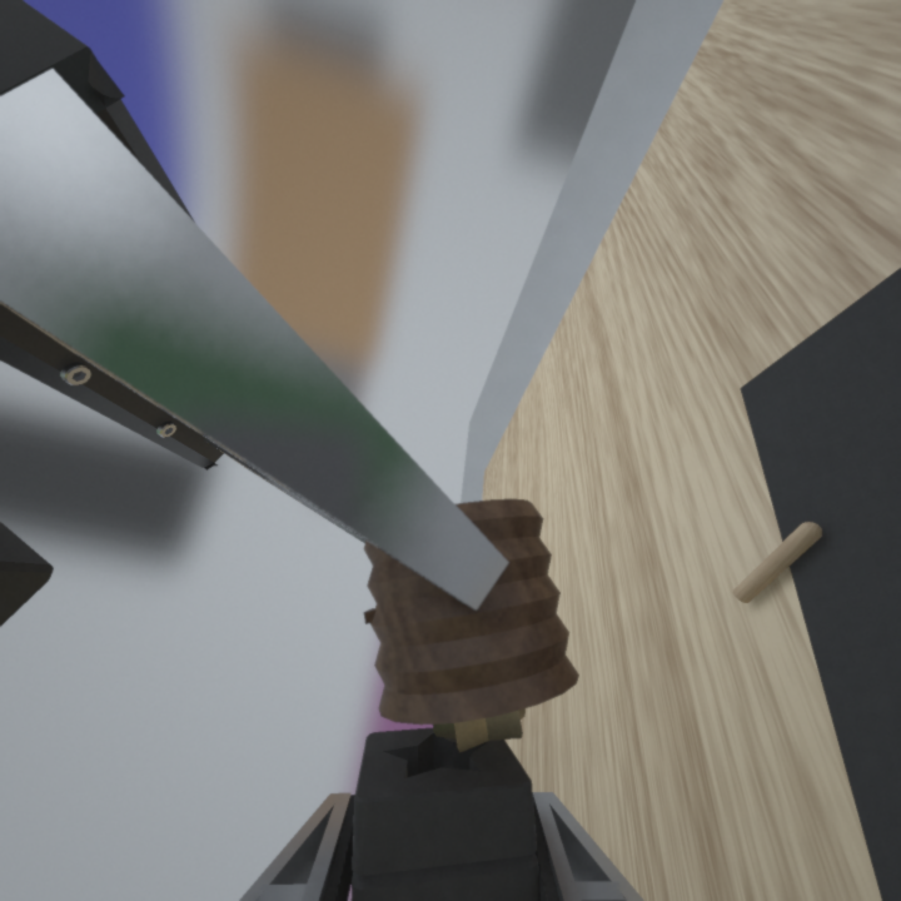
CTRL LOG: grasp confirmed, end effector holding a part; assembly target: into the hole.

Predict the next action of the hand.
Tilt the part's rear end 7 degrees right, pivoting on its tip. Move the part 9.9 mm left and 1.8 mm toward the camera. Then push it straight in.
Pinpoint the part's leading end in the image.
(483, 731)
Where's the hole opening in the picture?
(437, 753)
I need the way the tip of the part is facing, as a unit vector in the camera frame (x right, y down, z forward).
[0.16, 0.94, -0.30]
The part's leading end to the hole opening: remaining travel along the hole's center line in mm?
3.2 mm
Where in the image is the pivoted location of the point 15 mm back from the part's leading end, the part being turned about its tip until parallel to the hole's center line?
(480, 654)
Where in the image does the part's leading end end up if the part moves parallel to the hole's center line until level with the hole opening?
(484, 748)
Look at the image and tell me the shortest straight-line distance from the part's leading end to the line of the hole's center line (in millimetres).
10.0 mm
